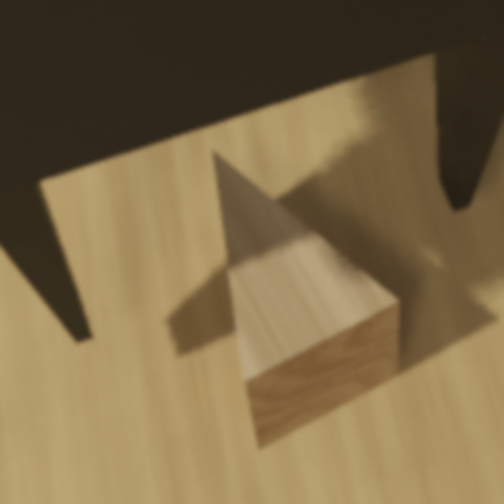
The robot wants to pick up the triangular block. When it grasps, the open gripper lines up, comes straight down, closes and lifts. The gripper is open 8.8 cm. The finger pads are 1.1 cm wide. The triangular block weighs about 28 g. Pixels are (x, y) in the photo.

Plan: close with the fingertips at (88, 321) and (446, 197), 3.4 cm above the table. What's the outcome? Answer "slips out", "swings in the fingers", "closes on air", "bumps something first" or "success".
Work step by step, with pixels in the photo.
Way in: clear.
The fingers overlap it by 0.8 cm from their tips.
Width at the pads: 2.3 cm
Once gripped, the pads press on it about 20° from head-on.
Weight: about 28 g
Center of mass: (288, 312), 0.8 cm horizontally from the middle of where it's gripped
The pads can hold that.
Answer: success
